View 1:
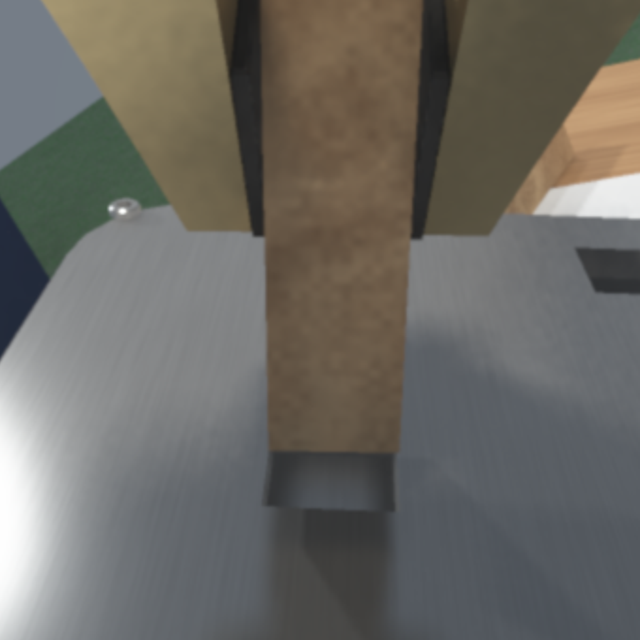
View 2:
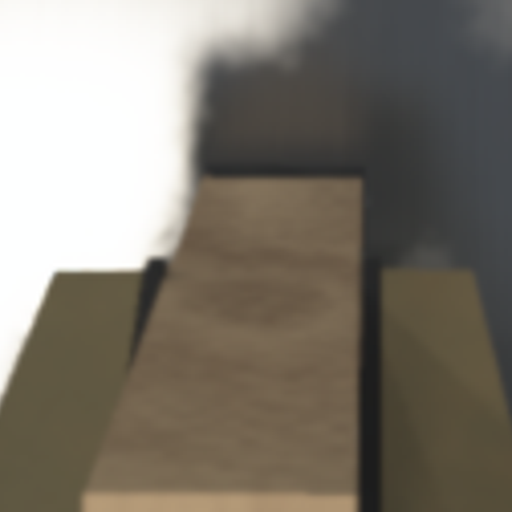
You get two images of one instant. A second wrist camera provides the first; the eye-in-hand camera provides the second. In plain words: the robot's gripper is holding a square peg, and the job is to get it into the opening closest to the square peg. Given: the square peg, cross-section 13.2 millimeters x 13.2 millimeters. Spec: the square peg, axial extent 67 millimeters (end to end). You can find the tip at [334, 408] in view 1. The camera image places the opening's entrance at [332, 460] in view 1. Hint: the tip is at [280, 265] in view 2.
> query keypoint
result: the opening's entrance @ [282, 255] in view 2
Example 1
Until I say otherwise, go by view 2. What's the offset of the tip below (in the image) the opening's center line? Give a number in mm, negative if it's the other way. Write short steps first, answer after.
Tip at [280, 265], opening at [282, 255]
Gap along the axis ≈ 6.3 mm
Pushed straight in, it lands at [282, 246]
Its miss has a component of 9.3 px toward the top of the picture
Scale that way ≈ 12.93 px/mm
Offset = 9.3 / 12.93 = 0.7 mm
Answer: -0.7
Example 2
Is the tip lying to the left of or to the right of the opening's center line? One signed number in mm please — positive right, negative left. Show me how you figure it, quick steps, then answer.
Tip at [280, 265], opening at [282, 255]
Gap along the axis ≈ 6.3 mm
Pushed straight in, it lands at [282, 246]
Its miss has a component of 0.6 px right
Scale that way ≈ 11.81 px/mm
Offset = 0.6 / 11.81 = 0.1 mm
Answer: 0.1
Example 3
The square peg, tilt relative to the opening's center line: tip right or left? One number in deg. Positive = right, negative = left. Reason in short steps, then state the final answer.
Tip at [280, 265]
50 mm back along its center line: [239, 506]
If it were straight, that would be at [252, 488]
The difference has a component of 11.9 px left
At about 17.69 px/mm, that's 11.9 / 17.69 = 0.7 mm
Its tail end leans asin(0.7 / 50) = 1° that way, so its tip points right
Answer: 1
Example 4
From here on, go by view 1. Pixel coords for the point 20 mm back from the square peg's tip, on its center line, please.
[337, 243]
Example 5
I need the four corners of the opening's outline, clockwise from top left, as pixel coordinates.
[273, 415], [394, 420], [400, 511], [261, 506]
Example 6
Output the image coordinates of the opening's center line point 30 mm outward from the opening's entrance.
[340, 211]
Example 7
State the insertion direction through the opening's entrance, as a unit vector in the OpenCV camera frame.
[-0.03, 0.93, 0.35]
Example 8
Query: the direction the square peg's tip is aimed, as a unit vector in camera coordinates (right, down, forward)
[-0.01, 0.93, 0.37]
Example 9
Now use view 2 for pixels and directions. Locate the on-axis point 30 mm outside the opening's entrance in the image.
[268, 362]
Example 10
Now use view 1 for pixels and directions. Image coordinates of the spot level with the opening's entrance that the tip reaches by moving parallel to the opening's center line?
[332, 456]
